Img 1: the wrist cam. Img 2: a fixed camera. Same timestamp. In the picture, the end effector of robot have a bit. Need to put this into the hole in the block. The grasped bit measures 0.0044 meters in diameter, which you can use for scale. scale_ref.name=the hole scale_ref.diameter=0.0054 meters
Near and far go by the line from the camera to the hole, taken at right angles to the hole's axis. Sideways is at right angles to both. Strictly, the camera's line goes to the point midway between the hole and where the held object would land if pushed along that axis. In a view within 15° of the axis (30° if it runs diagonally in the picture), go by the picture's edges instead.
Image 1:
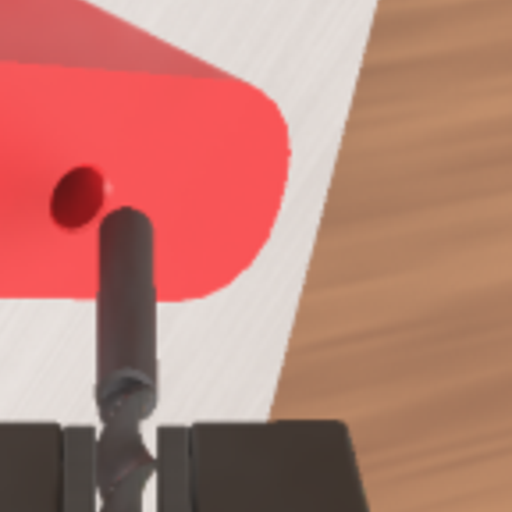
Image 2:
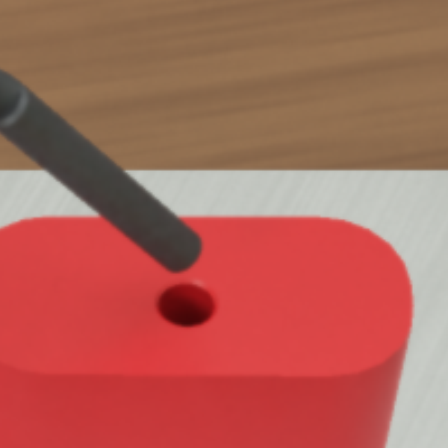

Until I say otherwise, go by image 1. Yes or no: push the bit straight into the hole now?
No. Tilt the bit's back end 19.7° up in the image and 29.1° farther from the camera, pivoting on its leading end. Move the bit 0.6 mm farther from the camera. Then push it straight in.
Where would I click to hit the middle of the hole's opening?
(80, 199)
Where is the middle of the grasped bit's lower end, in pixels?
(126, 230)
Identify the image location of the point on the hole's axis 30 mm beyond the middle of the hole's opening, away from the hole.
(308, 334)
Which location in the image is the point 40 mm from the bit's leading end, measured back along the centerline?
(126, 465)
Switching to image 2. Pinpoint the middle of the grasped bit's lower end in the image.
(184, 253)
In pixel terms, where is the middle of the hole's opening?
(186, 302)
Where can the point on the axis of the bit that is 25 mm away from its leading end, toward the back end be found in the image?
(36, 129)
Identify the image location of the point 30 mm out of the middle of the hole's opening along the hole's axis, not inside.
(206, 81)
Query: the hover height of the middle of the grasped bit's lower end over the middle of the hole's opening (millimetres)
7.4 mm
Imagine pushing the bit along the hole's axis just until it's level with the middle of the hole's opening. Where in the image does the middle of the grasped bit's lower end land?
(179, 303)
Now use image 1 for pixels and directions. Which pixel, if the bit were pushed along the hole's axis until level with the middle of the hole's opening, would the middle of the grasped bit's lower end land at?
(74, 199)
